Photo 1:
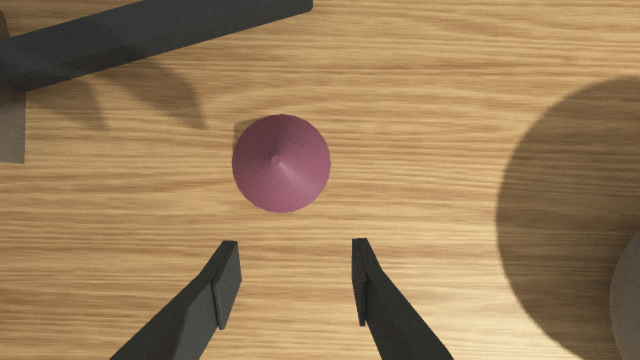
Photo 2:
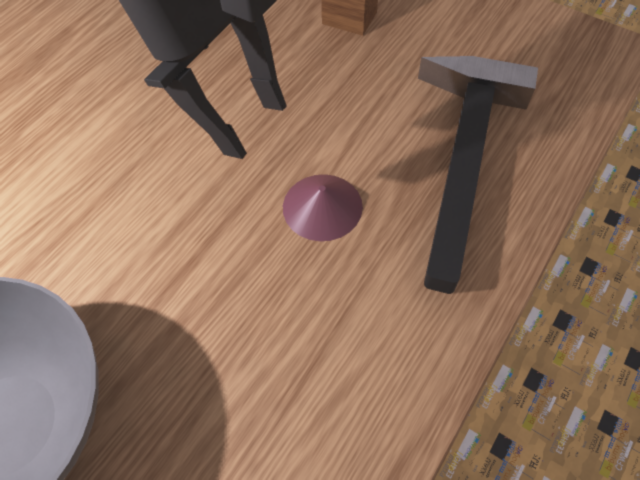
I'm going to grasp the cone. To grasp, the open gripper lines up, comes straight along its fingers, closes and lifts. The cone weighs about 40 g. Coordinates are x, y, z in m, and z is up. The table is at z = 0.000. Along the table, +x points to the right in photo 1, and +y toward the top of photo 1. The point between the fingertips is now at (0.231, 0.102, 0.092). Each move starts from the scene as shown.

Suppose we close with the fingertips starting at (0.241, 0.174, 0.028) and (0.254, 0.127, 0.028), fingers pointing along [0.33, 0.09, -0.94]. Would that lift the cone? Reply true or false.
false

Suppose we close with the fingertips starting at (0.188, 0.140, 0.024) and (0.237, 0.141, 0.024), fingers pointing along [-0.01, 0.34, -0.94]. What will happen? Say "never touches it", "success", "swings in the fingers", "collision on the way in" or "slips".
slips

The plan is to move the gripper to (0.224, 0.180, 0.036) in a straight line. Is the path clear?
Yes
